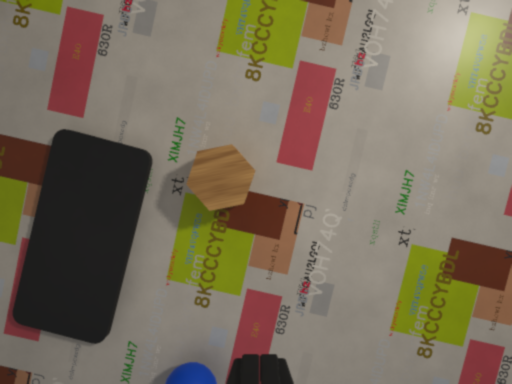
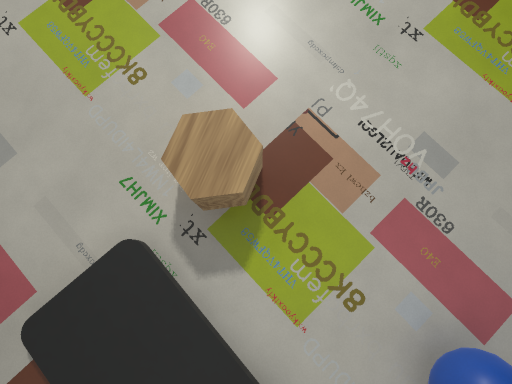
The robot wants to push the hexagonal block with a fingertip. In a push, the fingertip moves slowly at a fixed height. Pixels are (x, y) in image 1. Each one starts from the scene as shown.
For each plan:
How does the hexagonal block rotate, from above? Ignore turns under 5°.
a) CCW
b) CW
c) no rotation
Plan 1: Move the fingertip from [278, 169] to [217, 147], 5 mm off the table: a
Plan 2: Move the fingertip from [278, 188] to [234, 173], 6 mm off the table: a
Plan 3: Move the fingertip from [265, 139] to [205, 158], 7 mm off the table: a
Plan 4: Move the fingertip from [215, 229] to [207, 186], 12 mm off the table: b
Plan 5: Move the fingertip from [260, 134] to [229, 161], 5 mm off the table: a
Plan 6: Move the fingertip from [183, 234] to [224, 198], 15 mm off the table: a
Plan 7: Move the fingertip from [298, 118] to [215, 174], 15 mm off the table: a
